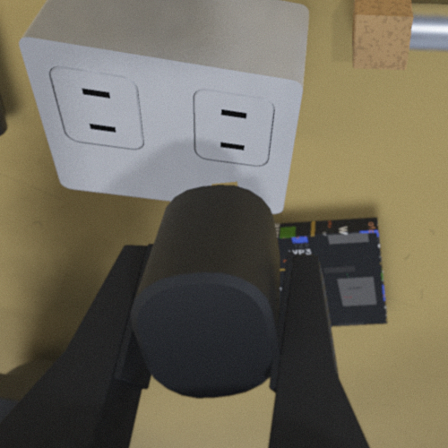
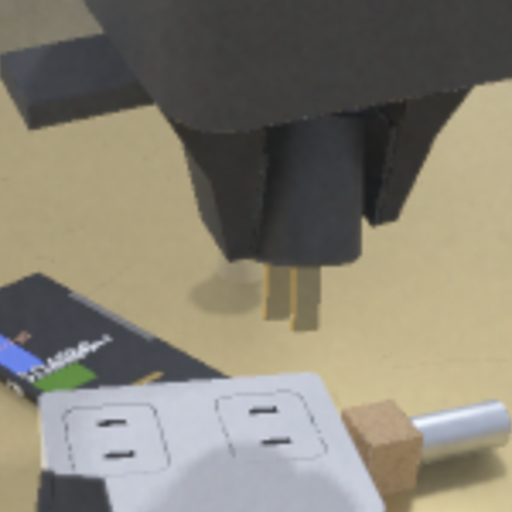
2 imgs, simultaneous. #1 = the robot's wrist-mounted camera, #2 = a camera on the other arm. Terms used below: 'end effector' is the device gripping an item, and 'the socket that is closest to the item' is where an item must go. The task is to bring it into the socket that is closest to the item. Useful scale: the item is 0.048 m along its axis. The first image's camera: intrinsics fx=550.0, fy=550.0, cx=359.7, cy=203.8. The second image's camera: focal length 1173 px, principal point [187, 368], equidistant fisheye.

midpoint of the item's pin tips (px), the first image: [229, 205]
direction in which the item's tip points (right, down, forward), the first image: [-0.12, -0.53, 0.84]
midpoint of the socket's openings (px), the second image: [269, 425]
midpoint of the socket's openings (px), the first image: [233, 130]
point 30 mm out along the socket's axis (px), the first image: [216, 211]
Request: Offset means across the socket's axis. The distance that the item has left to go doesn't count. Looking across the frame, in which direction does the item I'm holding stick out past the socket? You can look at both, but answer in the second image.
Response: To the right.
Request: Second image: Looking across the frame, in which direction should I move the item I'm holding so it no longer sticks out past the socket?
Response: To the left.
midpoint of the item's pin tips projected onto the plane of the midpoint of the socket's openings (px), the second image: [281, 425]
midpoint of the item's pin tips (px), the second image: [290, 325]
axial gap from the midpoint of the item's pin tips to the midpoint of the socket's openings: 0.0275 m
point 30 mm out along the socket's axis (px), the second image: [279, 315]
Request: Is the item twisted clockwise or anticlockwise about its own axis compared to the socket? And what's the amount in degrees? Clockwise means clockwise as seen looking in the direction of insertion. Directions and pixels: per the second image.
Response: anticlockwise, 13.2°
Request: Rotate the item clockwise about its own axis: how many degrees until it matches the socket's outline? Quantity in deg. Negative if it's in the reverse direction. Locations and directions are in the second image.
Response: +13.2
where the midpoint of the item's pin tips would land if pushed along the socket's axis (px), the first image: [242, 133]
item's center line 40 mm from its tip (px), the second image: [295, 145]
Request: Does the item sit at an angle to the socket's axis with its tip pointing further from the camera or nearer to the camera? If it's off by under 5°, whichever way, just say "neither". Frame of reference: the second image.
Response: nearer
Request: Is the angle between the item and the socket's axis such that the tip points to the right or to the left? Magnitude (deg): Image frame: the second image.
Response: right, 3.2°
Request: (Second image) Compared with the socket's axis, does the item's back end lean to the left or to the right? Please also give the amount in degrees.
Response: left, 3.2°
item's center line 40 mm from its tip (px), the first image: [212, 313]
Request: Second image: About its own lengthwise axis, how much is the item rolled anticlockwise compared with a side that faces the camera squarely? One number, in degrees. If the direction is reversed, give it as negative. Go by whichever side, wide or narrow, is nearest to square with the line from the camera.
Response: +29.5
